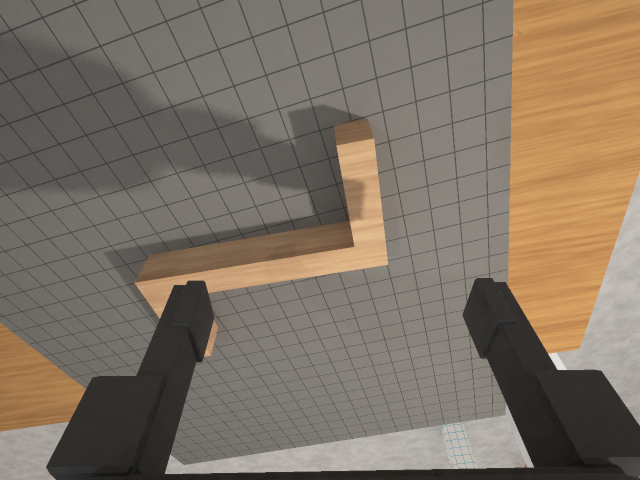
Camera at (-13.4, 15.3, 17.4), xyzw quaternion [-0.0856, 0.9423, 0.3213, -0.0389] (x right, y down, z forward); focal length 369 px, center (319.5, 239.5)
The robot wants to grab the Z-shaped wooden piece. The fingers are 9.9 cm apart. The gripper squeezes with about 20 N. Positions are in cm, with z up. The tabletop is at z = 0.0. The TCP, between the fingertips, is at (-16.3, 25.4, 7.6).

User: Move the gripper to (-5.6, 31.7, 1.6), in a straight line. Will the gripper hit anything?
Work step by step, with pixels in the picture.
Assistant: Path of the gripper's tip: (339, 298) to (128, 274)
Height above the table: 7.6 cm to 1.6 cm
After 11.9 cm, a finger hits the Z-shaped wooden piece at (238, 265).
Answer: Yes

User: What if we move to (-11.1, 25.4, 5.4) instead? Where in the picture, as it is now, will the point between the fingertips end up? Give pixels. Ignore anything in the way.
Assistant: (213, 245)

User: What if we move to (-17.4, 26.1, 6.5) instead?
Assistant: (359, 293)

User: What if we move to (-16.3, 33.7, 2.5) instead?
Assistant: (306, 329)

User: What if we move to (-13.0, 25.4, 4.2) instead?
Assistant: (262, 234)
